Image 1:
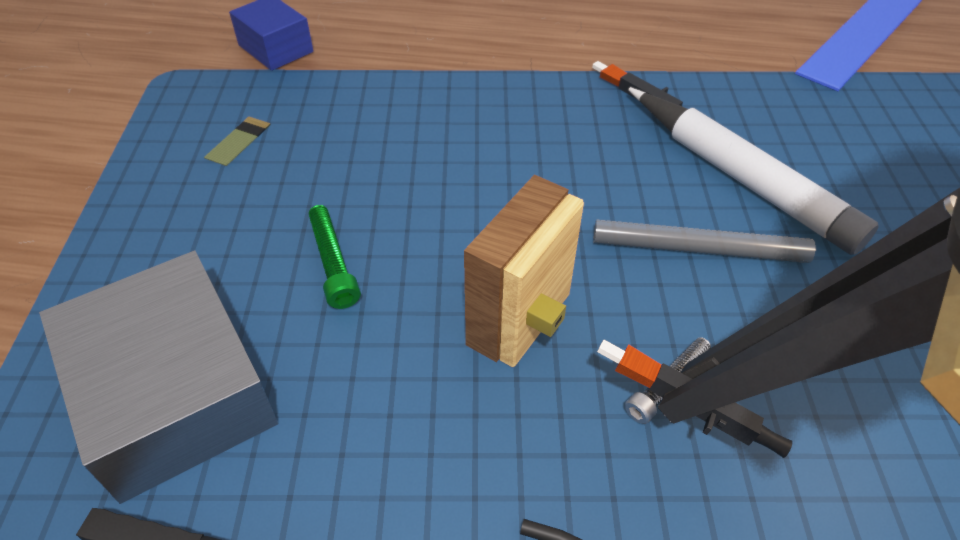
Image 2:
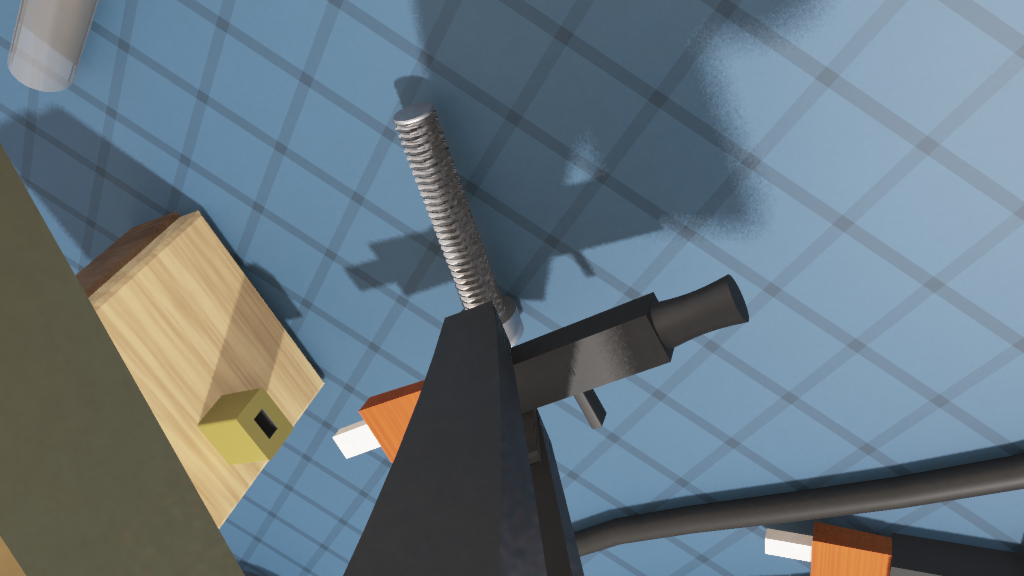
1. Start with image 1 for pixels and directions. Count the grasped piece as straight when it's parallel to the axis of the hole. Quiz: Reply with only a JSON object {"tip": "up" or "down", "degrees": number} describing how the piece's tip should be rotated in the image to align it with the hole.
{"tip": "down", "degrees": 2}
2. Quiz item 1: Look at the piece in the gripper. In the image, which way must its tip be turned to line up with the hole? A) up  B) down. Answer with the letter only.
B
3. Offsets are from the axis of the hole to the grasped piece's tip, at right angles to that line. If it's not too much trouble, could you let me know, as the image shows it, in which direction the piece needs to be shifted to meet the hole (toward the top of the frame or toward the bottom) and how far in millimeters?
Toward the top of the frame, 1 mm
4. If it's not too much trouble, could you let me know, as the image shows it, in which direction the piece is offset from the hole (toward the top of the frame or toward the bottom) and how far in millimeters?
Toward the bottom of the frame, 1 mm
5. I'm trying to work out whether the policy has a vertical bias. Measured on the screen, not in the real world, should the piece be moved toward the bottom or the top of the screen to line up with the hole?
Top
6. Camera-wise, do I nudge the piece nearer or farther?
farther
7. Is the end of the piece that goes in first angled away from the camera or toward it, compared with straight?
toward
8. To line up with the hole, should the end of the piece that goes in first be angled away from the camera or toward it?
away
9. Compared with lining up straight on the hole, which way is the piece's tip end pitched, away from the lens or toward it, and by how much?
Toward the lens, 11°
